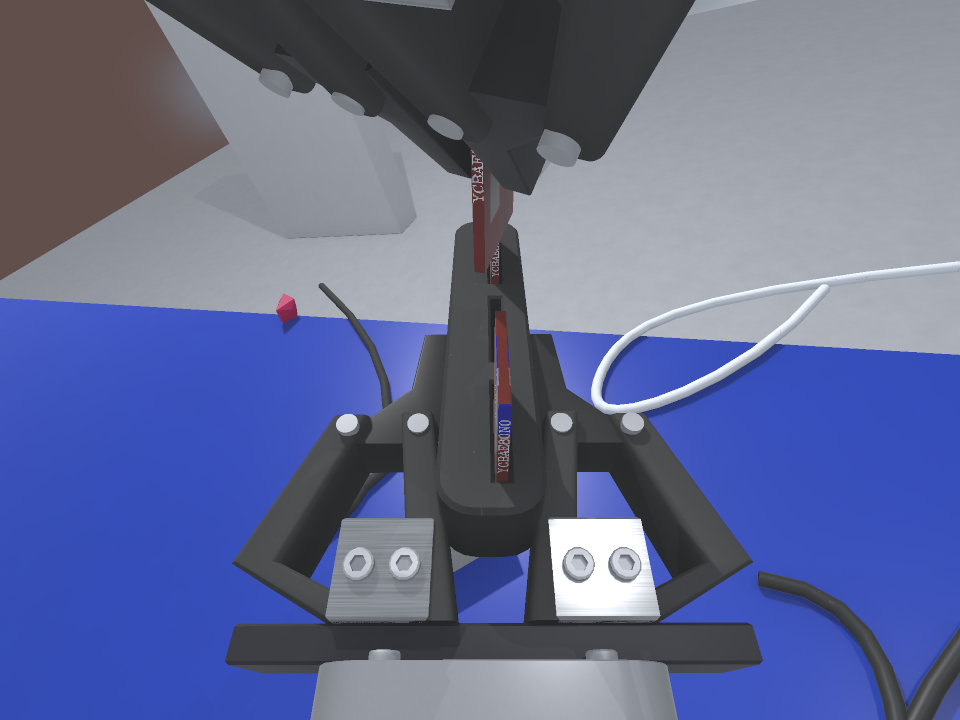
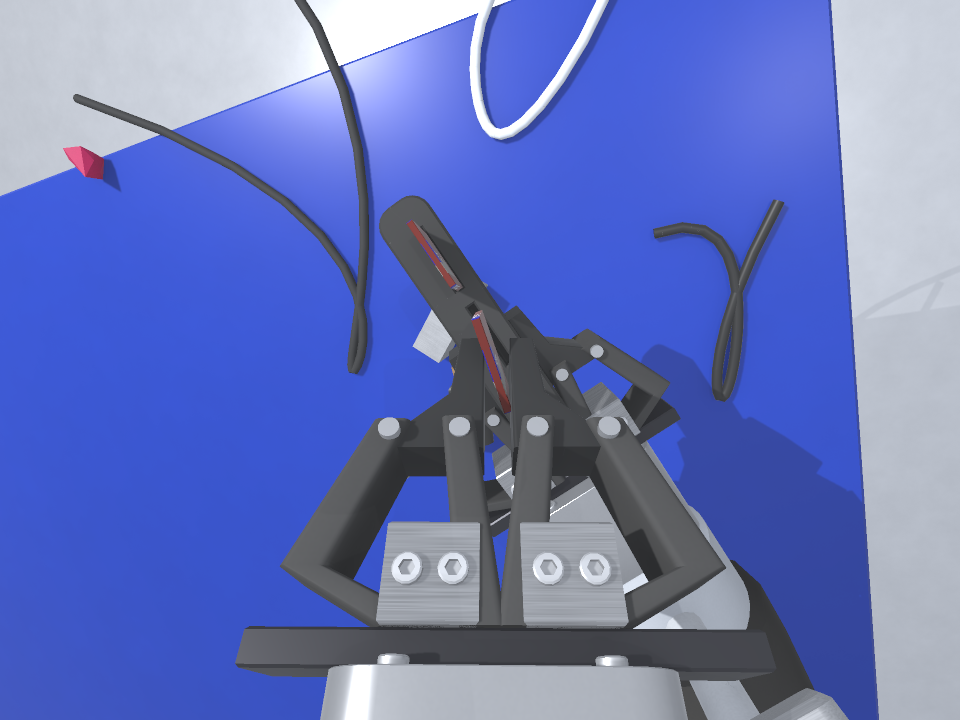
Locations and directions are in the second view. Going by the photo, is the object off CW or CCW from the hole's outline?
It's off 15.2° CW.

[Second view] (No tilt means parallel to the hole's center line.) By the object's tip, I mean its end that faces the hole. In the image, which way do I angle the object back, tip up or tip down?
Tip down

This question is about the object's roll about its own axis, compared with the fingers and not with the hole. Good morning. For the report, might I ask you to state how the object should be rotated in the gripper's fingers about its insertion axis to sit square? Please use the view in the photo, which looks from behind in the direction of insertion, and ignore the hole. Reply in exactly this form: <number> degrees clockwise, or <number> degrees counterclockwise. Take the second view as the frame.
18.8 degrees clockwise

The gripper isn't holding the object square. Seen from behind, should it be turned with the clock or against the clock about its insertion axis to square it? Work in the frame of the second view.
It should be turned with the clock.

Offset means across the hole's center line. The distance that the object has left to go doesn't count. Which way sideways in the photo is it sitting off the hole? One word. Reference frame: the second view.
right

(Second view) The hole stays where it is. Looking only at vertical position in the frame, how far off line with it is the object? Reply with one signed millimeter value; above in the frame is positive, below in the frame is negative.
-2.8 mm

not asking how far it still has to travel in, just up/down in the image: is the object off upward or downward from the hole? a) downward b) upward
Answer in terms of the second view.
a
